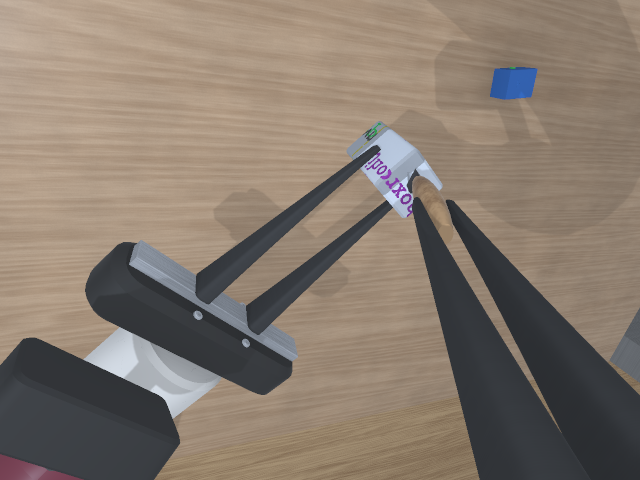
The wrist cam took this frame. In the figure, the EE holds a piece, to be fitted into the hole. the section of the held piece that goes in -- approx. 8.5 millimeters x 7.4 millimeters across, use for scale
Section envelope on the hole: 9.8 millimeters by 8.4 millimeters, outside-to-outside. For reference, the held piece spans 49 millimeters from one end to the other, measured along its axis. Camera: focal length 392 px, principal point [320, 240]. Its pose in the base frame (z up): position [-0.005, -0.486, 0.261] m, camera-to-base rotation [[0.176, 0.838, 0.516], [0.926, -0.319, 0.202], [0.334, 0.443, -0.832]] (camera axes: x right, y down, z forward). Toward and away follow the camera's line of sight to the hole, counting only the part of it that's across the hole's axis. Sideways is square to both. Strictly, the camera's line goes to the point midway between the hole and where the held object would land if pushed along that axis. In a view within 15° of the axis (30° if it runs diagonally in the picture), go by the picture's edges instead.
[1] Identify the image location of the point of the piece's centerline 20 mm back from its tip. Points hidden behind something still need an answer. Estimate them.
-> [425, 197]
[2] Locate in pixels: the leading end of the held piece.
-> [415, 178]
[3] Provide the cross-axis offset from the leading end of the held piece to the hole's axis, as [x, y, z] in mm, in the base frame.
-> [2.5, 0.6, -0.1]
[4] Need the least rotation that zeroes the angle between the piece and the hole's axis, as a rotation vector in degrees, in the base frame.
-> [-14, 4, 1]
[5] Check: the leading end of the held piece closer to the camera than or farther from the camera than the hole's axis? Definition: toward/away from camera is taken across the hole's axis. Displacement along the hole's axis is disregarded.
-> Closer
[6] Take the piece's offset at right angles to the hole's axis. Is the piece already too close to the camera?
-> Yes
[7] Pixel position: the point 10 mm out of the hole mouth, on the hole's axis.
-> [424, 190]
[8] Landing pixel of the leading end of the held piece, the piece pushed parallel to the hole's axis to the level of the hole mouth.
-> [412, 176]
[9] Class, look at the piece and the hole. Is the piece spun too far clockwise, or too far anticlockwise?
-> clockwise
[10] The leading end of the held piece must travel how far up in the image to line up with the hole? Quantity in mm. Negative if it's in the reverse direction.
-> -1
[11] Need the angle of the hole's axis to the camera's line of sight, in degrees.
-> 36.4
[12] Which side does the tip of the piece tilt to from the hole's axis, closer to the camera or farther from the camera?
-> Farther
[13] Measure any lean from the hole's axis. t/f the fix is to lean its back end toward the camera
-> false
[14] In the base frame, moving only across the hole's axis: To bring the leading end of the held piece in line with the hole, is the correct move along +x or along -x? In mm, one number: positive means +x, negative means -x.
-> 3
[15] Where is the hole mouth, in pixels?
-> [413, 180]
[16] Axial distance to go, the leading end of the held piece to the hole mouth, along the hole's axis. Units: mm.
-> 3 mm
